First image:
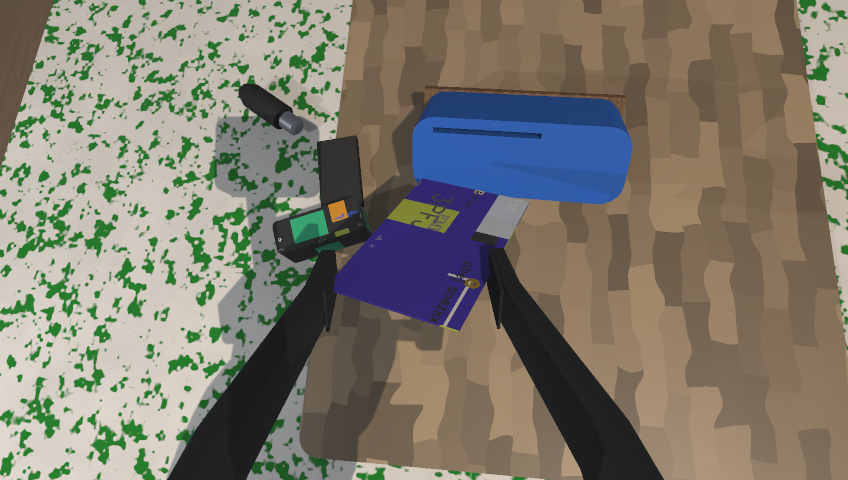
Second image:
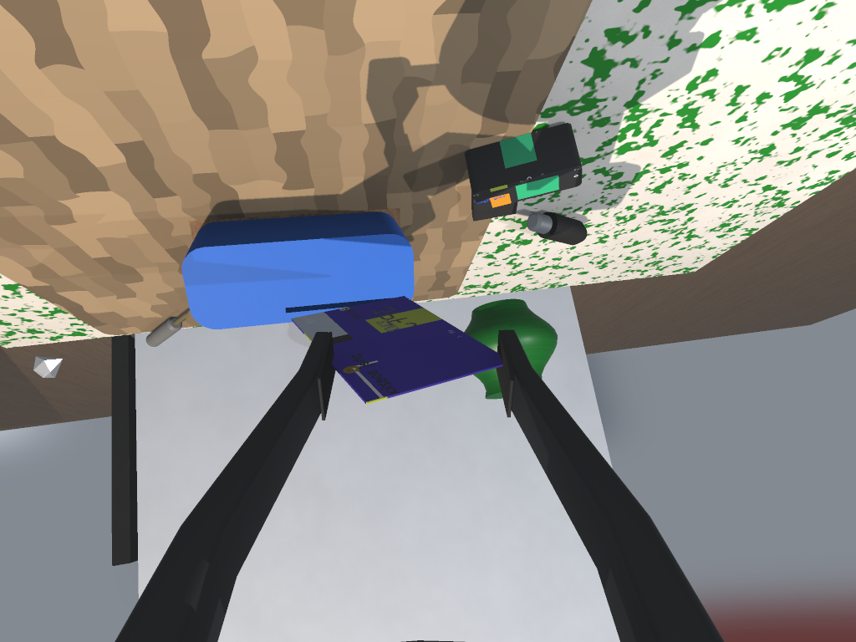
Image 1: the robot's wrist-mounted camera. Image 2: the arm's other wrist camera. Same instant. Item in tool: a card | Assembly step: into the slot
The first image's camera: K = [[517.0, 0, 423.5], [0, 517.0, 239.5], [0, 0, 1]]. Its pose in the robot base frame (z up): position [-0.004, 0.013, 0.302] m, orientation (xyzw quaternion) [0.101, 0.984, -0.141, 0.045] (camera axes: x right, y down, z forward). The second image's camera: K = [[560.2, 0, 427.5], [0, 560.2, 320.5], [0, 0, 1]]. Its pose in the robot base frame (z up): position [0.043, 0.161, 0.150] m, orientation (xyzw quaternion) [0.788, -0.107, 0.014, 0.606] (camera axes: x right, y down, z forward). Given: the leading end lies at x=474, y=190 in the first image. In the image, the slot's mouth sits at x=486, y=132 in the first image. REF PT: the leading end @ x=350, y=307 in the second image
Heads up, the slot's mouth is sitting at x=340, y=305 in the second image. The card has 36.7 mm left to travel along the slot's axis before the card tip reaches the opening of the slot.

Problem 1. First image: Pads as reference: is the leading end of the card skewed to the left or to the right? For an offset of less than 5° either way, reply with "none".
right
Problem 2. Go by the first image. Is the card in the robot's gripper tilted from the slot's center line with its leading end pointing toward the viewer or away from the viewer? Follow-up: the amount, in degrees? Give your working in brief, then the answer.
Leading end at x=474, y=190
50 mm back along its center line: x=430, y=250
If it were straight, that would be at x=462, y=247
The difference has a component of 12.1 px away from the viewer
At about 2.06 px/mm, that's 12.1 / 2.06 = 5.9 mm
Its tail end leans asin(5.9 / 50) = 7° that way, so its leading end points toward the viewer
=> 7° toward
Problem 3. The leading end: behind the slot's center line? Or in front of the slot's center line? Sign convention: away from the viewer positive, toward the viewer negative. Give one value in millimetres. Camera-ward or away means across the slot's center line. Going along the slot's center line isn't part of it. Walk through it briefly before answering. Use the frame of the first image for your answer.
The first image: leading end at x=474, y=190, slot at x=486, y=132
The second image: leading end at x=350, y=307, slot at x=340, y=305
Let g be the gap along the axis, d the offset away from the first image's camera, and s the offset to the right in the first image
s ≈ -0.5 mm
In the first image it looks 27.0 mm out along the axis: 0.36 g + 0.93 d = 27.0
In the second image it looks 1.8 mm out along the axis: 0.4 g - 0.89 d - 0.22 s = 1.8
Solving: g = 37.0 mm, d = 14.7 mm
=> 14.7
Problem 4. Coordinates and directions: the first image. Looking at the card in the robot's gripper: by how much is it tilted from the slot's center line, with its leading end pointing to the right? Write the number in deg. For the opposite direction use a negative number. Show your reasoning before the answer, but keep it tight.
Leading end at x=474, y=190
50 mm back along its center line: x=430, y=250
If it were straight, that would be at x=462, y=247
The difference has a component of 31.5 px to the left
At about 2.5 px/mm, that's 31.5 / 2.5 = 12.6 mm
Its tail end leans asin(12.6 / 50) = 15° that way, so its leading end points to the right
=> 15
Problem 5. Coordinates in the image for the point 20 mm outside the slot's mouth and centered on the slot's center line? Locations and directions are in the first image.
x=483, y=148
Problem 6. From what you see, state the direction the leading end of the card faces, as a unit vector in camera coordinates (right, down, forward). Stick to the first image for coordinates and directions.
[0.42, -0.56, 0.71]
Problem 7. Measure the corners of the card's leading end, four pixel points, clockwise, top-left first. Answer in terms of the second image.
x=294, y=317, x=401, y=296, x=401, y=298, x=294, y=319
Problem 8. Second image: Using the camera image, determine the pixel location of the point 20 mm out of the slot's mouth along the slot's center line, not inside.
x=344, y=321
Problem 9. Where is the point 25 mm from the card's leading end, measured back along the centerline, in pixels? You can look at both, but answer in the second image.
x=371, y=324
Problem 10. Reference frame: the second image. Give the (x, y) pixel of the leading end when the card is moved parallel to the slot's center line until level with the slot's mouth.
x=343, y=278
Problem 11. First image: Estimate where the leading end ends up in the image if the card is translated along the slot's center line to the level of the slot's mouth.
x=480, y=158
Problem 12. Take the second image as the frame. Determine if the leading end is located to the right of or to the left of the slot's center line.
right
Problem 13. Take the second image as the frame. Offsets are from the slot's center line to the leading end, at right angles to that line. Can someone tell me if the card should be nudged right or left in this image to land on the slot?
It should be nudged left.
